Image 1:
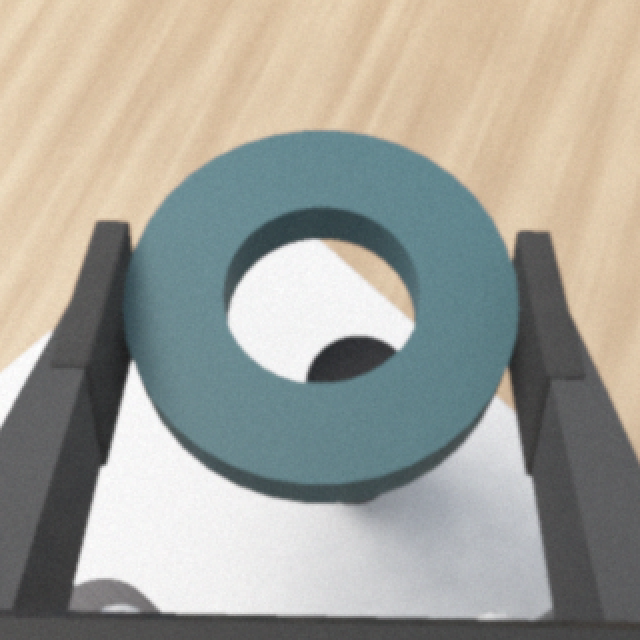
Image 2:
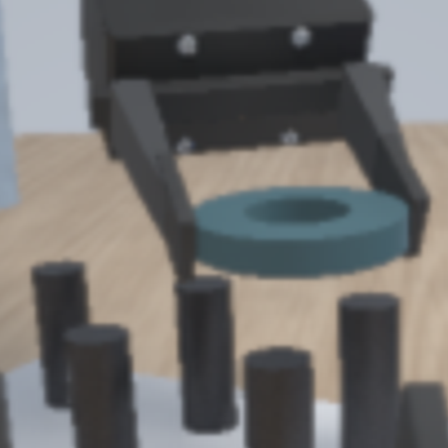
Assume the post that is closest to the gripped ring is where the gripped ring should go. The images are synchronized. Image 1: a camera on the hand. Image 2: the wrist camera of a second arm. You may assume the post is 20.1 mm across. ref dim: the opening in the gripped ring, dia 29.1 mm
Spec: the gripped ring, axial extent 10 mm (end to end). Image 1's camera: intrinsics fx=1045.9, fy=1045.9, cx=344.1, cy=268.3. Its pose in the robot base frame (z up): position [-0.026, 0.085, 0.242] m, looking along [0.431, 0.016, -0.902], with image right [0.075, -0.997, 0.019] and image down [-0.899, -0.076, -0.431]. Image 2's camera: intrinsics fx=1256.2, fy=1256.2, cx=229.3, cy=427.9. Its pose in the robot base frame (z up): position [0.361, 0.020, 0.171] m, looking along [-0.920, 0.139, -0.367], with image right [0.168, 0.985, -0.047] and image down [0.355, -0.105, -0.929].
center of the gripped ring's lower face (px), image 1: (321, 320)
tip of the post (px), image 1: (359, 385)
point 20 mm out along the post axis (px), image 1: (363, 345)
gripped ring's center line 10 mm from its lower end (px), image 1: (321, 292)
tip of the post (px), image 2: (277, 357)
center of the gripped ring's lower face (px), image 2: (298, 247)
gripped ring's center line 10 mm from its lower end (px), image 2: (297, 211)
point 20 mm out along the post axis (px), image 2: (274, 287)
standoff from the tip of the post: 30 mm
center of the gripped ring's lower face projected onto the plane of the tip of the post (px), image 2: (301, 354)
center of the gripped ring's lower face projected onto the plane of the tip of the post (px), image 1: (321, 384)

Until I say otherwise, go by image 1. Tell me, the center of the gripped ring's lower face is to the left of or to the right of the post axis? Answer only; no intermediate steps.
left

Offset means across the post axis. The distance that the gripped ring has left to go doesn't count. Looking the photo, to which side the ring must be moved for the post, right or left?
Right

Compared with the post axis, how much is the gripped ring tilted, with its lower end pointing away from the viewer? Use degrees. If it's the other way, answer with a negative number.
-2.3

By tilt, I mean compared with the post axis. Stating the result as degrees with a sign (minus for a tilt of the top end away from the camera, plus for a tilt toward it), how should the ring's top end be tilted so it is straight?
+2.3°

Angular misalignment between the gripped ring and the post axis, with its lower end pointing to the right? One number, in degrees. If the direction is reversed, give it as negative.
0.0

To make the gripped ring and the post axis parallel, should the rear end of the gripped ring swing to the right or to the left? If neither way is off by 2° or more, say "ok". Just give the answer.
ok

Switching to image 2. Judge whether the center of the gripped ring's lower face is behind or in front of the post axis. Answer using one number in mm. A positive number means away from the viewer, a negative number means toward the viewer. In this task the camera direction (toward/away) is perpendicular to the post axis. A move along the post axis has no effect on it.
2
